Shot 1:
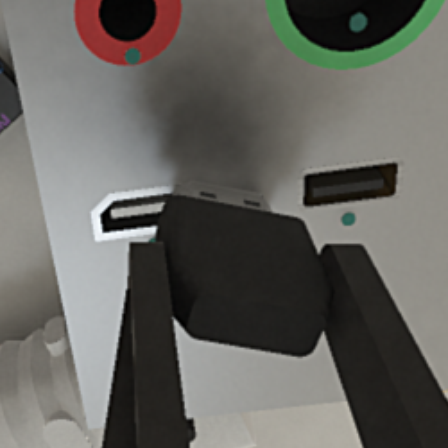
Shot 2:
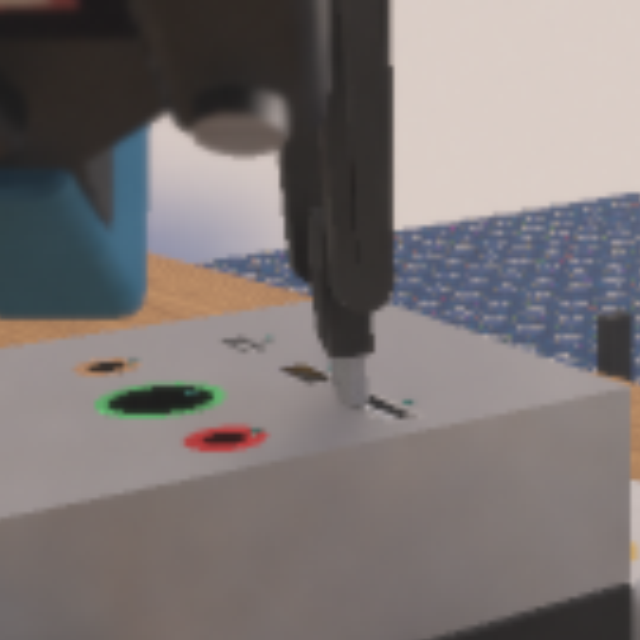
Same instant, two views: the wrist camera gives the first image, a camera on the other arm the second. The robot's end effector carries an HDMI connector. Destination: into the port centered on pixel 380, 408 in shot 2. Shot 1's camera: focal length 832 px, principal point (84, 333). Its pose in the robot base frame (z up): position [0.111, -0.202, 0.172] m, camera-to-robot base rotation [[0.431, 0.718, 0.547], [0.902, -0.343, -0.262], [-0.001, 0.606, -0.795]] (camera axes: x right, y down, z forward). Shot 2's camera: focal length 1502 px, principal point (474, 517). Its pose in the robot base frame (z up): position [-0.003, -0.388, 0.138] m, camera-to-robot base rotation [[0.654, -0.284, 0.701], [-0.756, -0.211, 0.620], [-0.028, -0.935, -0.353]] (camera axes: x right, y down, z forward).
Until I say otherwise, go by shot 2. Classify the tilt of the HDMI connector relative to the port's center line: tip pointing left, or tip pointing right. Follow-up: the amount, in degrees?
2° right
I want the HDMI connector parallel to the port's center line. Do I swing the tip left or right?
left
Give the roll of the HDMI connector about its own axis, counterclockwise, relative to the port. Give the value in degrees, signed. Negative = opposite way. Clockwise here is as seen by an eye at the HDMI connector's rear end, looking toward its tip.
-20
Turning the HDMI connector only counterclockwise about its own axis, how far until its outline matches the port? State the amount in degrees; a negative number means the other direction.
20
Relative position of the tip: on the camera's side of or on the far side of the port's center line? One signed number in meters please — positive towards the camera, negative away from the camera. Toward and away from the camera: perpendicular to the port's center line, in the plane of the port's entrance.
-0.0086
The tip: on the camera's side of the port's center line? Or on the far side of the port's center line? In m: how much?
0.0086 m to the far side
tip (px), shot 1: (221, 200)
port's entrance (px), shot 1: (150, 211)
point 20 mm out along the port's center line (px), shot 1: (161, 291)
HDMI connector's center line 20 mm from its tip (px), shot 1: (241, 274)
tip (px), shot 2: (349, 394)
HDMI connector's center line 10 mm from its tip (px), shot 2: (344, 337)
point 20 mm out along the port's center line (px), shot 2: (373, 289)
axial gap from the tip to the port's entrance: 0.0003 m
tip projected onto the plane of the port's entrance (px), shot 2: (349, 395)
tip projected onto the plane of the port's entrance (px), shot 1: (221, 199)
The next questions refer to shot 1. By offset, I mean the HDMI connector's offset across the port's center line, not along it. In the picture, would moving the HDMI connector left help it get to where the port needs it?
Yes
